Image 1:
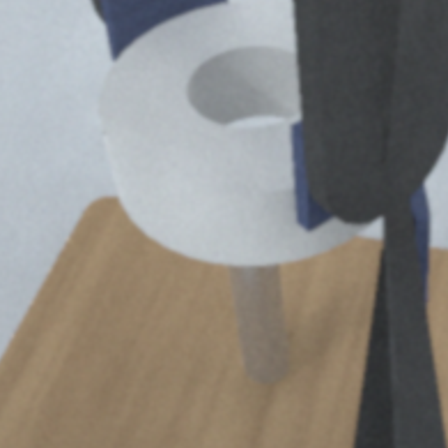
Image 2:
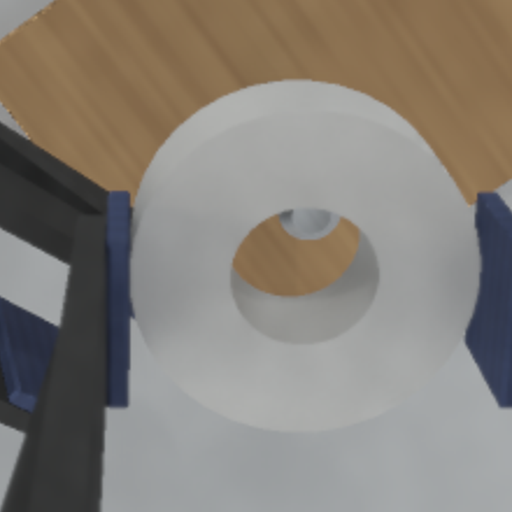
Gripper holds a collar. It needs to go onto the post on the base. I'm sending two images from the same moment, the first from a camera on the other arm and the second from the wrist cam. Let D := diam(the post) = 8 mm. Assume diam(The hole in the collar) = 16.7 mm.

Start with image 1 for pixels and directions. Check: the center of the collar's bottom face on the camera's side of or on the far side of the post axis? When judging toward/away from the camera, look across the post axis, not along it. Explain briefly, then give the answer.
Image 1: leading end at (259, 156), post at (241, 165)
Image 2: leading end at (291, 234), post at (311, 215)
Let g be the gap along the axis, d the offset away from image 1's camera, and s the offset to the right in image 1
s ≈ 2.6 mm
In image 1 it looks 0.9 mm out along the axis: 0.74 g + 0.67 d - 0.01 s = 0.9
In image 2 it looks -3.0 mm across the axis (right is positive): 0.6 d - 0.8 s = -3.0
Solving: g = 2.6 mm, d = -1.5 mm
Final answer: Camera's side

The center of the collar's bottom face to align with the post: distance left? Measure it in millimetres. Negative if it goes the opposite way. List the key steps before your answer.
Leading end at (259, 156), post at (241, 165)
Gap along the axis ≈ 2.7 mm
Pushed straight on, it lands at (261, 171)
Its miss has a component of 19.0 px right
Scale that way ≈ 7.31 px/mm
Offset = 19.0 / 7.31 = 2.6 mm
Final answer: 2.6

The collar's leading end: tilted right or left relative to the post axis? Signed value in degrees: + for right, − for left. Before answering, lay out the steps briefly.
Leading end at (259, 156)
10 mm back along its center line: (253, 98)
If it were straight, that would be at (253, 97)
The difference has a component of 0.3 px left
At about 7.83 px/mm, that's 0.3 / 7.83 = 0.0 mm
Its back end leans asin(0.0 / 10) = 0° that way
Final answer: 0
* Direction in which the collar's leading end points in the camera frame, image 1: [0.02, 0.80, 0.61]
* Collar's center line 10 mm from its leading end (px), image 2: (302, 269)
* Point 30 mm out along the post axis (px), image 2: (353, 332)
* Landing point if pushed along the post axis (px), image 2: (289, 225)
